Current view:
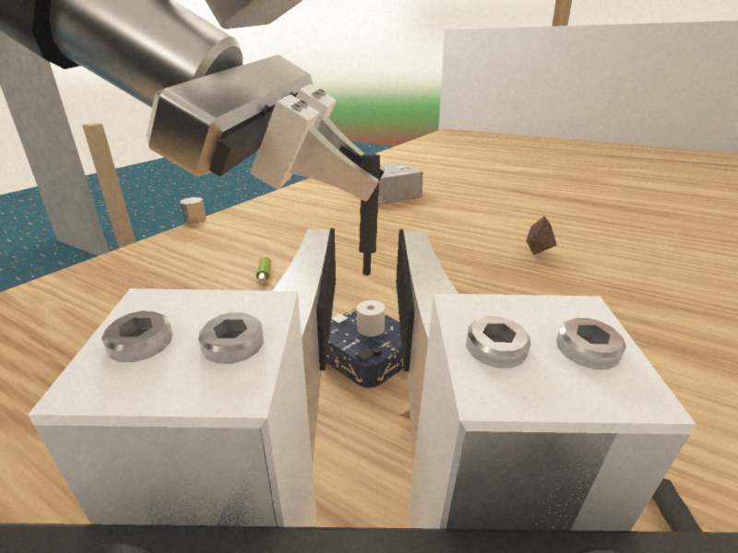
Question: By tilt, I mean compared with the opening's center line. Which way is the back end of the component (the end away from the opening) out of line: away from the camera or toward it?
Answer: Away from the camera

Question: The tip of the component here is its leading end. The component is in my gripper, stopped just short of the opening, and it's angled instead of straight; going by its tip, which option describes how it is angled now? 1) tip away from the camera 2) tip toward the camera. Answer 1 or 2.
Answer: 2

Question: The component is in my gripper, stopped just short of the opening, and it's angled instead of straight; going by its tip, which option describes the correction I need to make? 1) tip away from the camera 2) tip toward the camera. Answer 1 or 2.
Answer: 1

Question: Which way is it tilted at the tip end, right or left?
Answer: left

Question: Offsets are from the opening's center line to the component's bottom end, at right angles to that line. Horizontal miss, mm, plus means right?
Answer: -2 mm
